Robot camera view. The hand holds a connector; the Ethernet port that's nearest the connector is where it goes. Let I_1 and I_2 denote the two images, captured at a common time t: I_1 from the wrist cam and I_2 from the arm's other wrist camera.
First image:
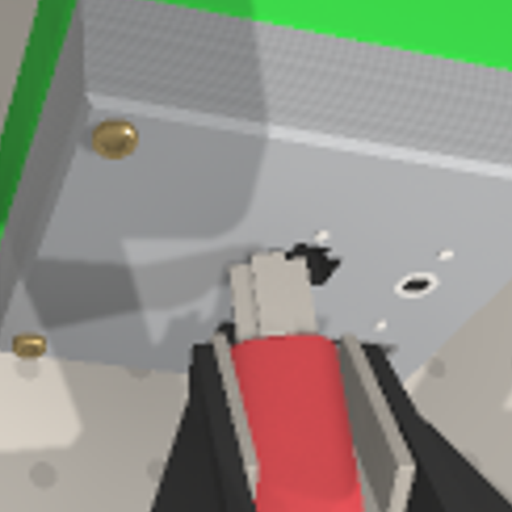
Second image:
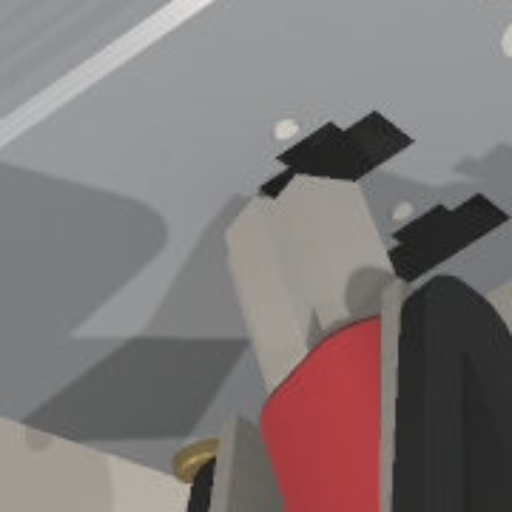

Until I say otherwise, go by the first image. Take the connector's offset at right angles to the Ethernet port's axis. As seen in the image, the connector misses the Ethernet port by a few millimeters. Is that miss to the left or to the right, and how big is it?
To the left, 4.7 mm
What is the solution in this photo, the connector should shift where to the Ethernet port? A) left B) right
B
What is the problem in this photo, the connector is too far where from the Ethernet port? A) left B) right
A
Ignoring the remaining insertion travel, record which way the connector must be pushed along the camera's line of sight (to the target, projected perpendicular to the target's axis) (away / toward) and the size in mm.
Away, 3.1 mm
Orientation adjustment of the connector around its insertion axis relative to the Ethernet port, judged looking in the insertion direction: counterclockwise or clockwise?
clockwise
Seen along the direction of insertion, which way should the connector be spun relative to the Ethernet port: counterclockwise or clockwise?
It should be spun clockwise.
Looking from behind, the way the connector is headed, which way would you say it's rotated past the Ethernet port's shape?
Counterclockwise.
